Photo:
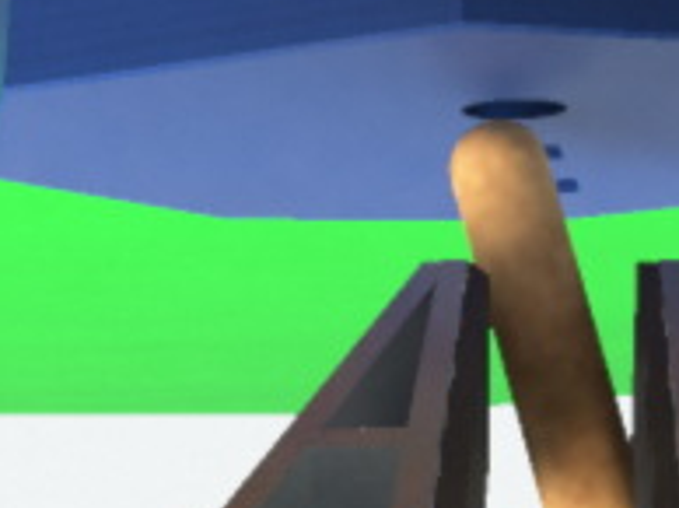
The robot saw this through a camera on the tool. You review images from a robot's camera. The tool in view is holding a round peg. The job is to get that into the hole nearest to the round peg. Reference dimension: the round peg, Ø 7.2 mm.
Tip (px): (486, 122)
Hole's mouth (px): (514, 109)
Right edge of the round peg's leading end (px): (507, 115)
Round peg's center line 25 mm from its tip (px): (580, 454)
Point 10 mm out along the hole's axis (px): (516, 242)
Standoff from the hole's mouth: 0.0012 m
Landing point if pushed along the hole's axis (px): (486, 105)
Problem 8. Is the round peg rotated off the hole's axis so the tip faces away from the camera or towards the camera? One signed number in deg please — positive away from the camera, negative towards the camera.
-2.6
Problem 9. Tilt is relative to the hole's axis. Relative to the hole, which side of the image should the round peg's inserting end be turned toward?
Right
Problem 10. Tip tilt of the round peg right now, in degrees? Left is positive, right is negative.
+15.0°
